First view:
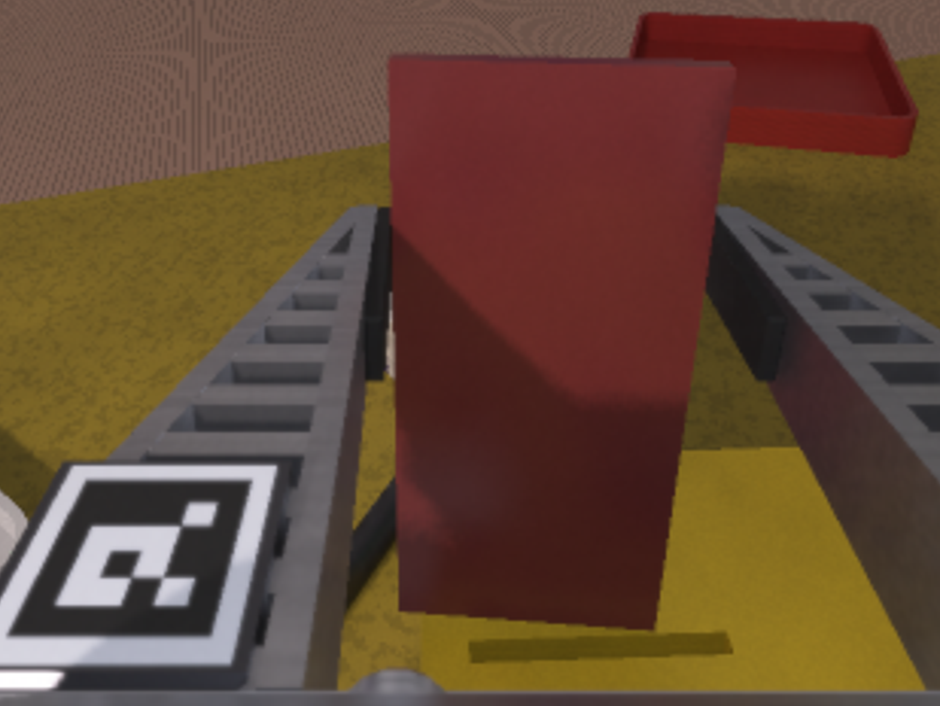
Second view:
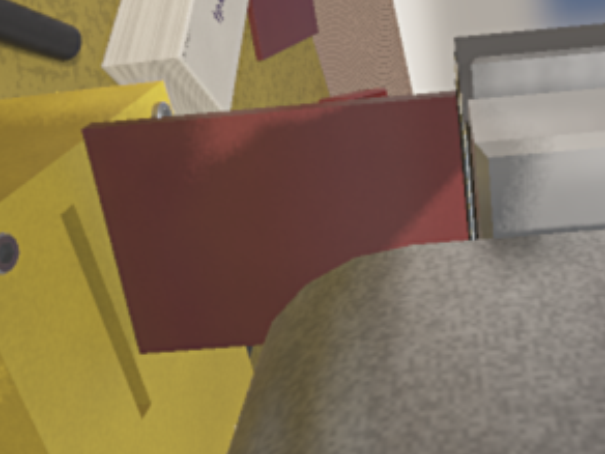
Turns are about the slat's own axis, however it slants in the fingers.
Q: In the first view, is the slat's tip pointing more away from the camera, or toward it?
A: Away

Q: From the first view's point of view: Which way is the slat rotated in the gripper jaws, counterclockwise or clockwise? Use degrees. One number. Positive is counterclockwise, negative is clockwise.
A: -5
